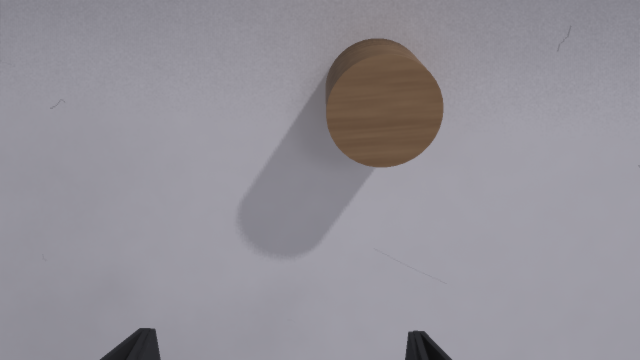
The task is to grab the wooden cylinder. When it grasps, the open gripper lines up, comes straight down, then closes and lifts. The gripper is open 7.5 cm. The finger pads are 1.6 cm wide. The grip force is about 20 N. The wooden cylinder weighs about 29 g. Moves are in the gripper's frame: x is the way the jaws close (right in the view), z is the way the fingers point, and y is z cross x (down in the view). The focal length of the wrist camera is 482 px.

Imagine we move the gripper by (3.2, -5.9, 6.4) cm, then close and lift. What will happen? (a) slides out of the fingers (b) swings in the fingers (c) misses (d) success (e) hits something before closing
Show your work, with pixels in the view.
Open fingertips: (276, 100) and (477, 103)
Their height above the table: 2.8 cm
Way in: clear.
The fingers overlap it by 0.7 cm from their tips.
Width at the pads: 4.1 cm
Once gripped, the pads press on it head-on.
Weight: about 29 g
Center of mass: (379, 100), 0.3 cm horizontally from the middle of where it's gripped
The pads can hold that.
Answer: d
